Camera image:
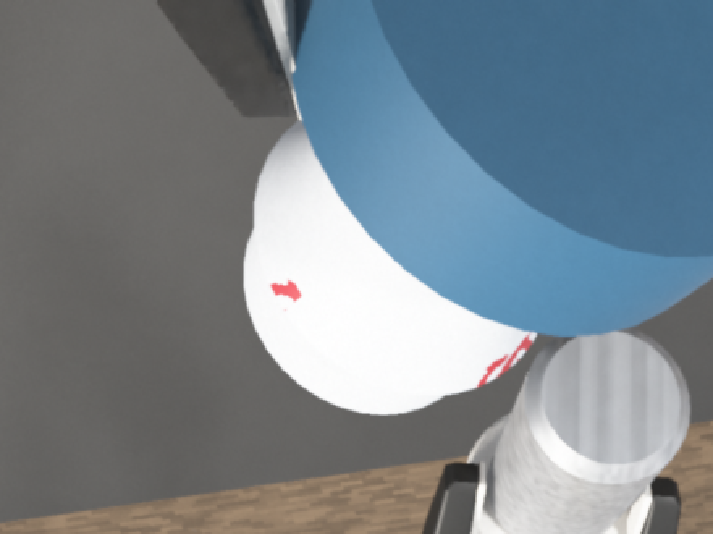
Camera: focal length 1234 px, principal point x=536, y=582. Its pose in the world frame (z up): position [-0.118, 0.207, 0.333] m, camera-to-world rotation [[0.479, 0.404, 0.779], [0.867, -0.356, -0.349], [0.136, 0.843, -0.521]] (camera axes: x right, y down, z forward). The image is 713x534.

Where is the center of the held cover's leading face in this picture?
x=368, y=293
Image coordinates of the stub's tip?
x=611, y=397
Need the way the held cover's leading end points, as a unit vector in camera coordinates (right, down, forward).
[-0.44, 0.17, 0.88]
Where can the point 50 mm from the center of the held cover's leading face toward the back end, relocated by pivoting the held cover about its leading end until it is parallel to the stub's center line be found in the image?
x=386, y=44
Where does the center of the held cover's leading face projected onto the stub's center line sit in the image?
x=619, y=384
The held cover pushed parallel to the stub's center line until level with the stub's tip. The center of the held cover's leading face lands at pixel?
x=367, y=309
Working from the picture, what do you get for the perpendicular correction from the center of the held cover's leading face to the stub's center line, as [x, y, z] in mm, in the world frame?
[22.0, 22.5, 11.9]
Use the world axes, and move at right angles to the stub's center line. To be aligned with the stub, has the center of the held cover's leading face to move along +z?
yes
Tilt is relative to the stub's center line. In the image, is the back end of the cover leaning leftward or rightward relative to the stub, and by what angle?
Rightward, 16°
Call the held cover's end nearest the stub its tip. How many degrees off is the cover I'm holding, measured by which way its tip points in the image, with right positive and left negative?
-16°
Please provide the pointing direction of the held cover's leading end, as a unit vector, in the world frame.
[0.55, -0.75, -0.37]
